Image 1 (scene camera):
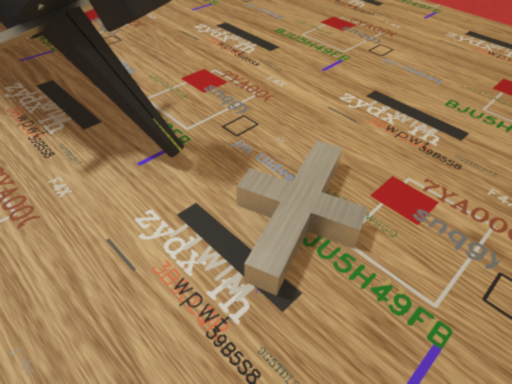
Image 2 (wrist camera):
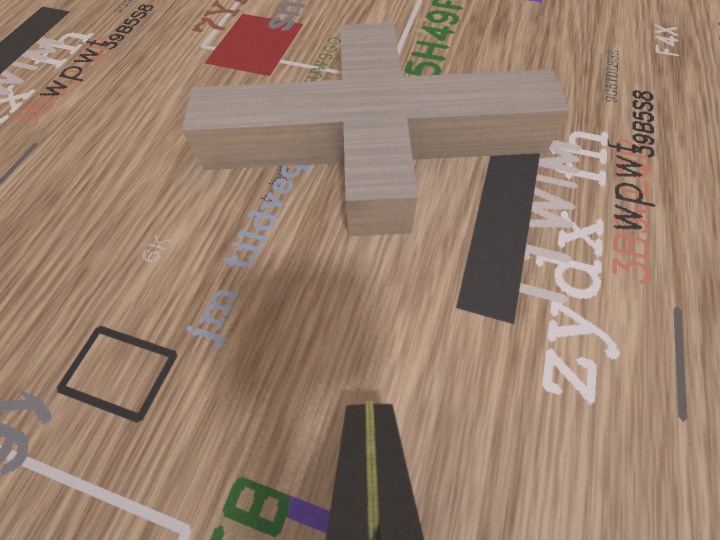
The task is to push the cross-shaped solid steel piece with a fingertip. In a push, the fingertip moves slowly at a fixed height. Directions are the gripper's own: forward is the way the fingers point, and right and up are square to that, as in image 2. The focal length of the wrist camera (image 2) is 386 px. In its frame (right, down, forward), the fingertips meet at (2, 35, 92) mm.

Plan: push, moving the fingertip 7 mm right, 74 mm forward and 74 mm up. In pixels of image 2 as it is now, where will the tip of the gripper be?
(376, 109)

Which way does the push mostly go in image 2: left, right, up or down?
up

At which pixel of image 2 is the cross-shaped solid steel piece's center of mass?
(373, 120)

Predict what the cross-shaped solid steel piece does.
It slides along with almost no turn.
